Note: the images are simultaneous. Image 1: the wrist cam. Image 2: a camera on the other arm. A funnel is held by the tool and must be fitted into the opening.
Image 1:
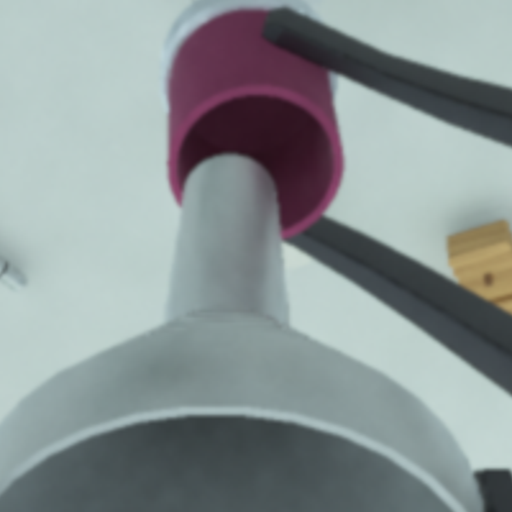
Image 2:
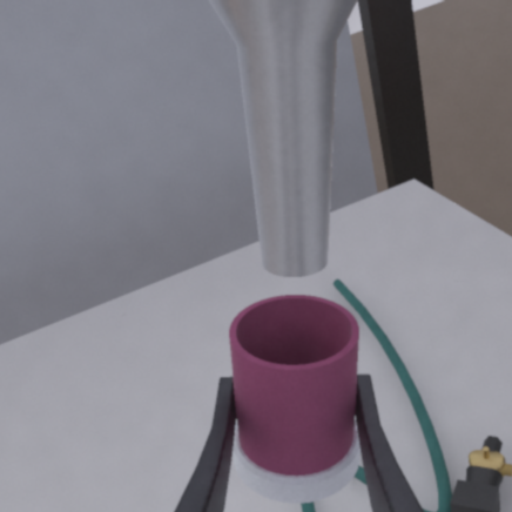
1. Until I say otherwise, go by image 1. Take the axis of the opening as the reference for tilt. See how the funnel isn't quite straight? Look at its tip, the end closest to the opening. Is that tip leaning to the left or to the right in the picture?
Right
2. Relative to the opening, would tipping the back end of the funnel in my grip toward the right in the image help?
Yes
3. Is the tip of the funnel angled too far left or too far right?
Too far right
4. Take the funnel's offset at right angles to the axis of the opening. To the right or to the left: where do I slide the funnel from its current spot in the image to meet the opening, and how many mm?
To the right, 3.6 mm
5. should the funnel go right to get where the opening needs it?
yes
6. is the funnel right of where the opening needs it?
no
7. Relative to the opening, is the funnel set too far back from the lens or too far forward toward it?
Too far forward toward the lens, 2.4 mm.
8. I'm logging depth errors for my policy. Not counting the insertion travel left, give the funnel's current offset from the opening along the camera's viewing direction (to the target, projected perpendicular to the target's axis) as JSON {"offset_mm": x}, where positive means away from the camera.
{"offset_mm": -2.4}
